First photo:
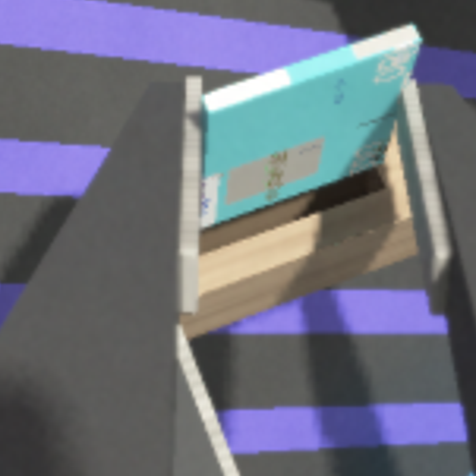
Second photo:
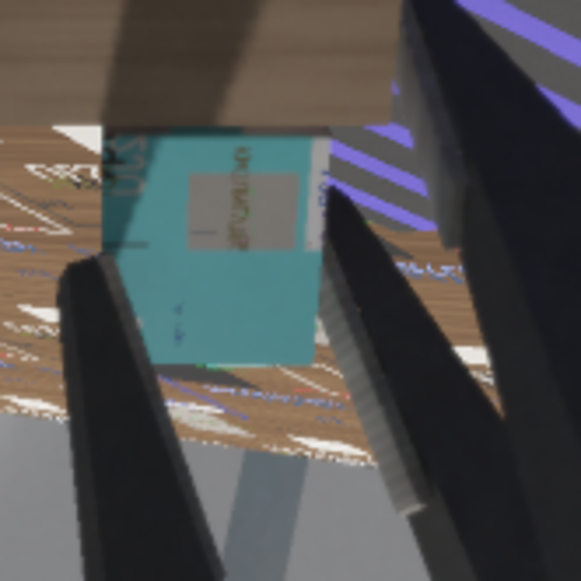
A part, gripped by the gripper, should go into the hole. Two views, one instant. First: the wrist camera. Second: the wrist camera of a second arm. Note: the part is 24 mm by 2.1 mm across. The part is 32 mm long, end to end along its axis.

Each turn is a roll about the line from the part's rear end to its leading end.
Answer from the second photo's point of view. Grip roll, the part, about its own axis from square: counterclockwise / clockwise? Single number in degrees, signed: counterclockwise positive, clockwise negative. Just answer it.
-22
